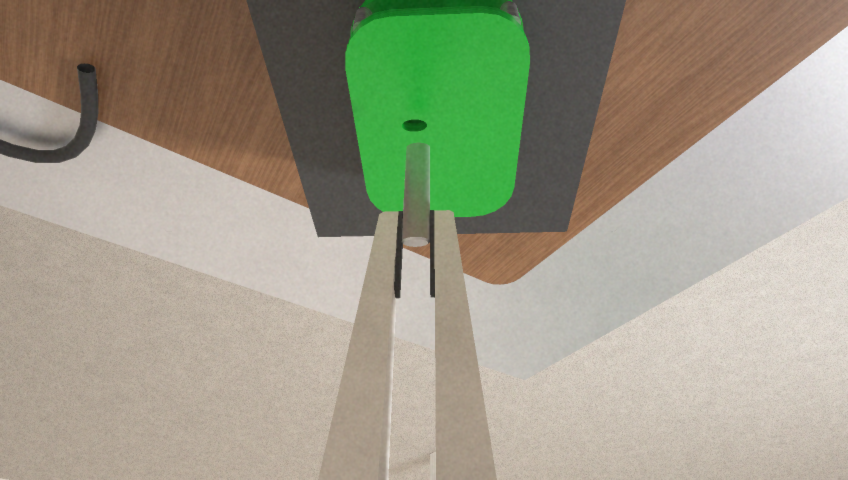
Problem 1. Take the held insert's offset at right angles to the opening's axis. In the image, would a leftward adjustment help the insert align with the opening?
Yes

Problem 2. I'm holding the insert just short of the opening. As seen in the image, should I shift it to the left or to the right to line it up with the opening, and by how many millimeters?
To the left, 1.4 mm

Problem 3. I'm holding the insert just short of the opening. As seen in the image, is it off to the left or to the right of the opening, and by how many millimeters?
To the right, 1.4 mm
